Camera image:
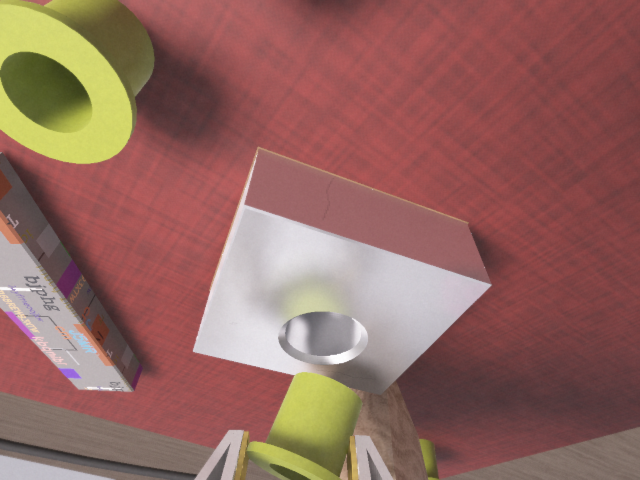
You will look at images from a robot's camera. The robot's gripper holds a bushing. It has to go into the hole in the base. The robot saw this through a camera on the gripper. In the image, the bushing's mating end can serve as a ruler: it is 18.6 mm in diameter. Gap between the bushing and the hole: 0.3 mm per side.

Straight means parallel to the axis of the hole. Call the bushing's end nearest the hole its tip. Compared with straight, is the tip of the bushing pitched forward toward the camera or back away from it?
The tip is pitched forward toward the camera.

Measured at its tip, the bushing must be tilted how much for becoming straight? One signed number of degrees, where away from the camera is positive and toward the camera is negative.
+9°

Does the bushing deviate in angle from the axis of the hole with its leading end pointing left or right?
right

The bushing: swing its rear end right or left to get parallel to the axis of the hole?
right

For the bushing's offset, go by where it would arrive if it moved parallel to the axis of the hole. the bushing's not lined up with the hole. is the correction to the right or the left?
to the left

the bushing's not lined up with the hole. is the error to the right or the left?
to the right

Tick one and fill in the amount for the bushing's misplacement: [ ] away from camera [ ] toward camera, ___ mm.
Away from camera, 11.6 mm

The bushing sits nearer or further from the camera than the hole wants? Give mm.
Further, 11.6 mm.

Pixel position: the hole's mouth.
(323, 340)

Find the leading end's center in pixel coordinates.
(327, 391)

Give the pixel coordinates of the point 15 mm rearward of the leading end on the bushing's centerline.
(304, 451)

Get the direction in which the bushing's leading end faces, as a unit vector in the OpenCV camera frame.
[0.36, -0.71, 0.60]

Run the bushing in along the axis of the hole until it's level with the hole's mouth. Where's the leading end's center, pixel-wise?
(327, 365)

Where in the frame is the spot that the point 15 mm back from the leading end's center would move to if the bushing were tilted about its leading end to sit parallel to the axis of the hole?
(327, 453)

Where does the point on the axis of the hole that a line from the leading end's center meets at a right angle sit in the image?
(322, 366)

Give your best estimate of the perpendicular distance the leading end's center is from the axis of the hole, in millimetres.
11.7
